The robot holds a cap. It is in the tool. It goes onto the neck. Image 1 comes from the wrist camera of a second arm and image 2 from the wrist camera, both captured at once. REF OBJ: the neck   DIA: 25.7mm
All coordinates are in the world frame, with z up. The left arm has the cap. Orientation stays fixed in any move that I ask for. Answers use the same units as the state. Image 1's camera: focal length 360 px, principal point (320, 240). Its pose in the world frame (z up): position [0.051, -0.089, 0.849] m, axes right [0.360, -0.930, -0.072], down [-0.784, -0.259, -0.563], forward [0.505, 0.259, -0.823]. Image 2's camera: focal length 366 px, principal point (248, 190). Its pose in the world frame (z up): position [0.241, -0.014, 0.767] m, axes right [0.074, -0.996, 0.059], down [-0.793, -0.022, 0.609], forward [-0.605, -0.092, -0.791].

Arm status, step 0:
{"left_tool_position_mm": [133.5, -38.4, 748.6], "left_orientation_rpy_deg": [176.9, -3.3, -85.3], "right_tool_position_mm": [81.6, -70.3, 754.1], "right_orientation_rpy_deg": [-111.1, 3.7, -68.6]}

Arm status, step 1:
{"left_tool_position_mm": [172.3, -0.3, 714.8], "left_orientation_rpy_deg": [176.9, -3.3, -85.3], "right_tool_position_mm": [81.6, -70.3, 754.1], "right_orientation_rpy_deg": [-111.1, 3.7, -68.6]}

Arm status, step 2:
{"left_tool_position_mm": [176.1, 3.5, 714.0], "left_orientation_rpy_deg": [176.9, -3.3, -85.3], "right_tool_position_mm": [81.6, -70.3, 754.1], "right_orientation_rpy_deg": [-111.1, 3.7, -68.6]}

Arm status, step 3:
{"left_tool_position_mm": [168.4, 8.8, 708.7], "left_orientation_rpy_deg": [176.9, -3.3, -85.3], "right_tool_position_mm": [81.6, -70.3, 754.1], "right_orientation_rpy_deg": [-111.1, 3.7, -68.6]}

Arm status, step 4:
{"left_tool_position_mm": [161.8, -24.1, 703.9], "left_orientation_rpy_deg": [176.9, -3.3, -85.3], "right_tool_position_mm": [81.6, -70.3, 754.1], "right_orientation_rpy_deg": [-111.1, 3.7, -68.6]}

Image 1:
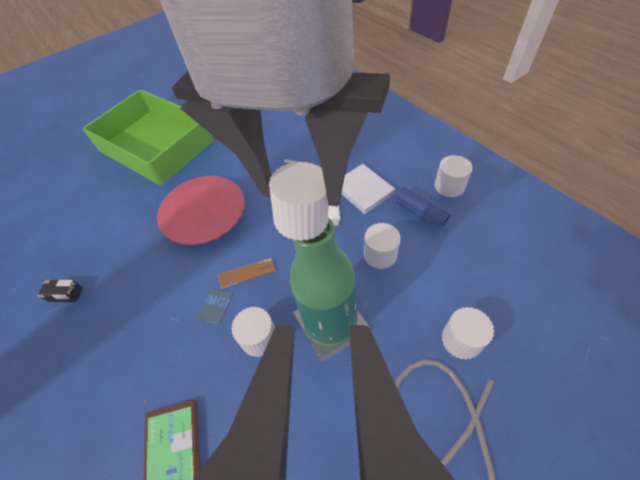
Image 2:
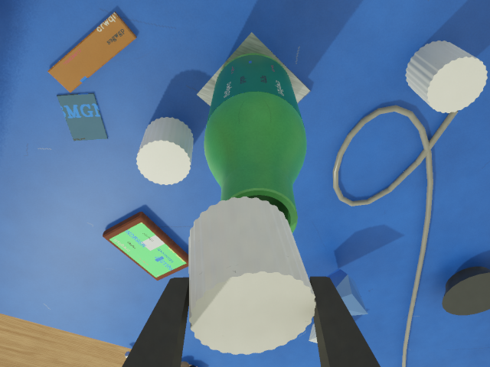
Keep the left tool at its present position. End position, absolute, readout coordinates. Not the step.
[161.8, -24.1, 703.9]
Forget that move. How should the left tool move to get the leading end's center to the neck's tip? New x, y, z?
[162.0, -30.4, 696.5]
